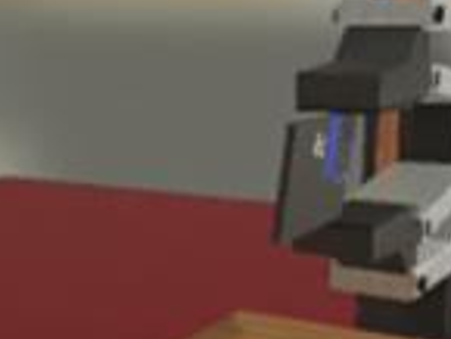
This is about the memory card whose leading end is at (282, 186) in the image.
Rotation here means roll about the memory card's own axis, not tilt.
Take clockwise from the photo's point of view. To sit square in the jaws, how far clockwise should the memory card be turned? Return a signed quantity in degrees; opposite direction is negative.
-8.0
